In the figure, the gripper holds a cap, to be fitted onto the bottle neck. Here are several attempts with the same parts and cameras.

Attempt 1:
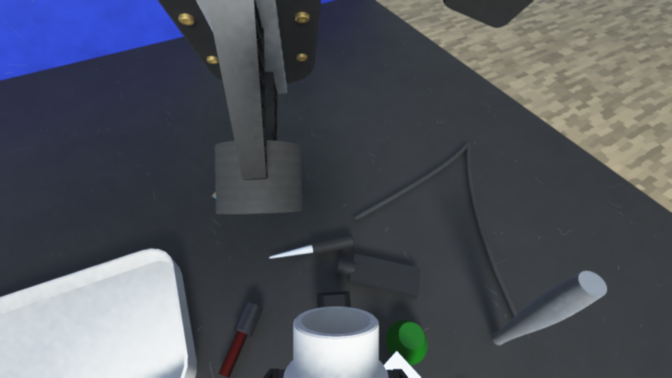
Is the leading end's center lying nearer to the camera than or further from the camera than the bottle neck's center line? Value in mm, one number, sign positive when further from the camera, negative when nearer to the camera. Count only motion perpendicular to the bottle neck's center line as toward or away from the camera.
+20
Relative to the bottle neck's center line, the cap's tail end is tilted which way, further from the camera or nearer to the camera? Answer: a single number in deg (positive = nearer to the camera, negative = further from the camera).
0.0
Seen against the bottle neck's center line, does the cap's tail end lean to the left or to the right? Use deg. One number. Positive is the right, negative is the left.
-1.5
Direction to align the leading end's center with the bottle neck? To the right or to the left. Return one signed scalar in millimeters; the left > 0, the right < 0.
-28
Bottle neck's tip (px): [336, 319]

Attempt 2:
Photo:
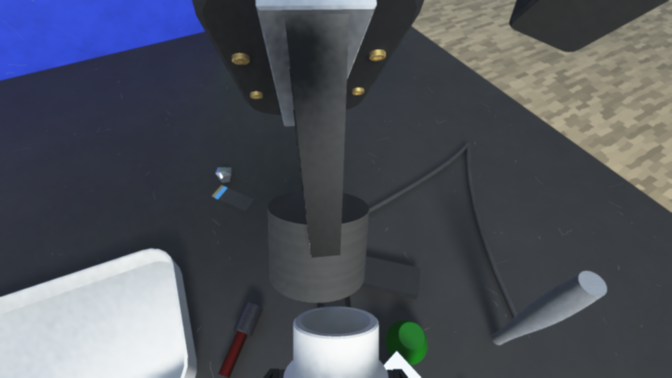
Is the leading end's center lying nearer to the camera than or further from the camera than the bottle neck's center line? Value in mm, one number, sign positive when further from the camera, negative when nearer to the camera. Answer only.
+2
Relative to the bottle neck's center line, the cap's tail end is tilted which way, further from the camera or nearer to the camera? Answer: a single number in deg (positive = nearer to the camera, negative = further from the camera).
+18.8
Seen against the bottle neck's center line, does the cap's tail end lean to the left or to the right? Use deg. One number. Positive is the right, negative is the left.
+1.6
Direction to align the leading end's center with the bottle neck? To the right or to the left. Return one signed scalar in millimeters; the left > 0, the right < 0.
-7
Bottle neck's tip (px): [336, 319]

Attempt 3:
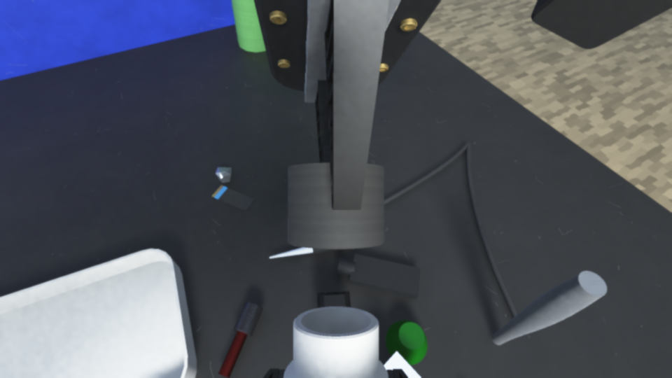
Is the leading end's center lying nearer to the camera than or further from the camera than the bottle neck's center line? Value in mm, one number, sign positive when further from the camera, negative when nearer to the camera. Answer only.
0
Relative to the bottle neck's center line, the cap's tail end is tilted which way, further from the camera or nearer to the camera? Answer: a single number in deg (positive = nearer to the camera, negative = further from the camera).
0.0
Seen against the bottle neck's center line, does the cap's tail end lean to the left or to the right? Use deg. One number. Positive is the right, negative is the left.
0.0
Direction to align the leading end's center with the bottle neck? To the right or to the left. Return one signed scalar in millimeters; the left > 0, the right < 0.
0
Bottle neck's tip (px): [336, 319]

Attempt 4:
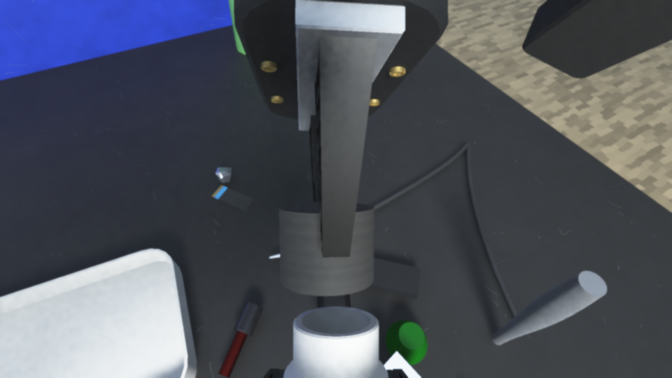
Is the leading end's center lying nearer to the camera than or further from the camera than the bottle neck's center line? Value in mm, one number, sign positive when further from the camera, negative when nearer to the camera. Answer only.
+4
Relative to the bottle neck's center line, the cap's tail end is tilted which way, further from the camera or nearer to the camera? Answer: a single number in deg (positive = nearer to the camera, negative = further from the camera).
+5.4
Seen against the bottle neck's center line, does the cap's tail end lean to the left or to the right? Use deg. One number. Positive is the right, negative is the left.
-0.2
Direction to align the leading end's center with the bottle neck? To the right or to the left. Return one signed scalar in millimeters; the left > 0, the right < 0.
-3
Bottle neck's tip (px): [336, 319]
